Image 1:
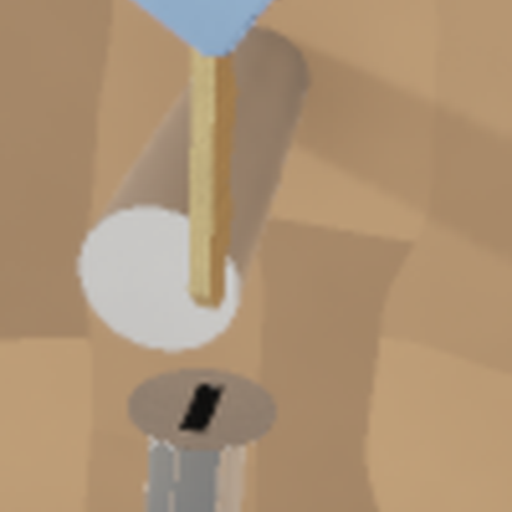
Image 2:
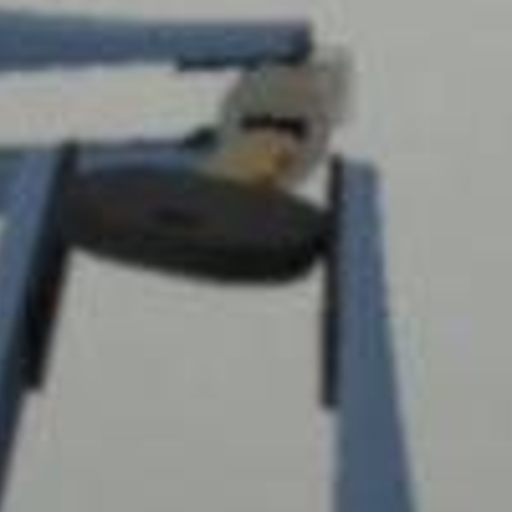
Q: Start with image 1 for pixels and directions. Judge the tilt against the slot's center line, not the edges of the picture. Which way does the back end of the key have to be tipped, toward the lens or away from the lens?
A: Away from the lens
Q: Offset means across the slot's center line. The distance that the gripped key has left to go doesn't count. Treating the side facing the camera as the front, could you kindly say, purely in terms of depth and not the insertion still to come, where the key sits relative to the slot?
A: Behind it
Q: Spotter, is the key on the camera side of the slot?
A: No
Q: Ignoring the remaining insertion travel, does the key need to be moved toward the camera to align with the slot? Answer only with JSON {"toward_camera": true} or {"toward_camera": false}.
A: {"toward_camera": true}
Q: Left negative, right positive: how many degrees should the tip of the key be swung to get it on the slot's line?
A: -2°
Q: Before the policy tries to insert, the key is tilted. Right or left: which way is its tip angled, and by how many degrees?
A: Right, 2 degrees
